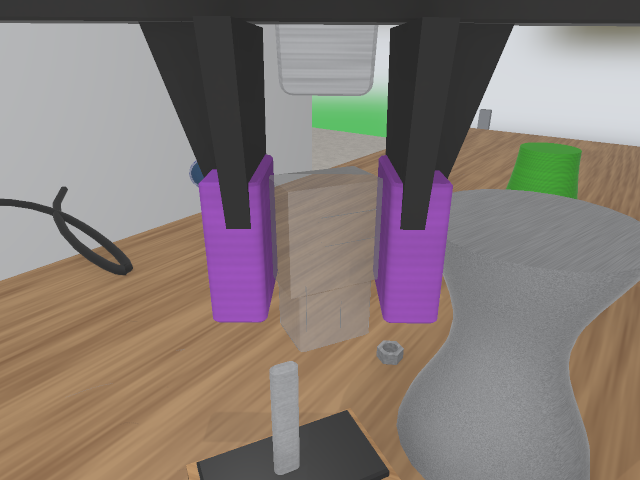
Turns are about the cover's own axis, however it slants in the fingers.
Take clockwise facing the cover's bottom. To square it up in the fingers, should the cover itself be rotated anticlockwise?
yes
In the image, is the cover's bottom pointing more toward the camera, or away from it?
away
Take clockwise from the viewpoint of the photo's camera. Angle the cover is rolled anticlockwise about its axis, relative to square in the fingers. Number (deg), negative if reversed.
26
